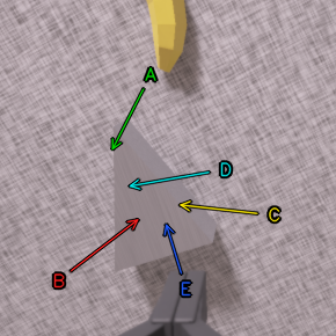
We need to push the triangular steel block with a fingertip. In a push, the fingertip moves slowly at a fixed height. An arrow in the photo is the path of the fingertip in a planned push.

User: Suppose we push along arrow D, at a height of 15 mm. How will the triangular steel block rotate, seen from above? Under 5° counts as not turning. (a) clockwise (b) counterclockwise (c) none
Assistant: b

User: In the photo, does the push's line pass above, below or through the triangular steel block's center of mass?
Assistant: Above it

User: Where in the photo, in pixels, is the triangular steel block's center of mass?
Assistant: [153, 206]

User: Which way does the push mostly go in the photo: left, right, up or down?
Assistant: left

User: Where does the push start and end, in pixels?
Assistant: From [209, 172] to [130, 186]
